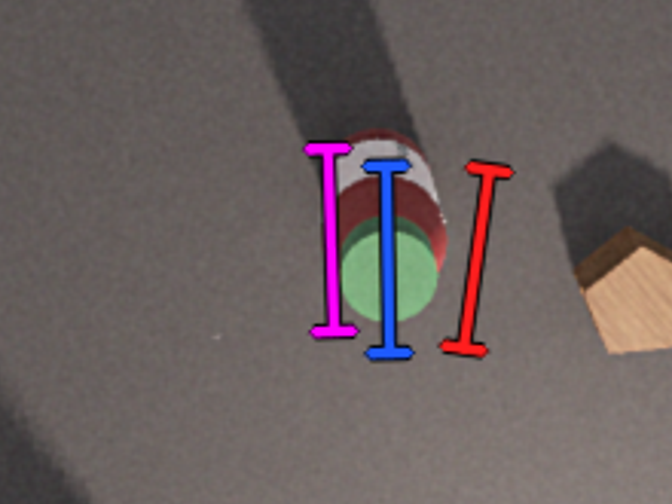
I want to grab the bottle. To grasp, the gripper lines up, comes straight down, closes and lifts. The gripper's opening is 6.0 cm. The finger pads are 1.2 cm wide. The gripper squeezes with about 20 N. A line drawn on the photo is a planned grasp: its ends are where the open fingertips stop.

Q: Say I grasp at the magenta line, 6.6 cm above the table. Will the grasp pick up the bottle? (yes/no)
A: no
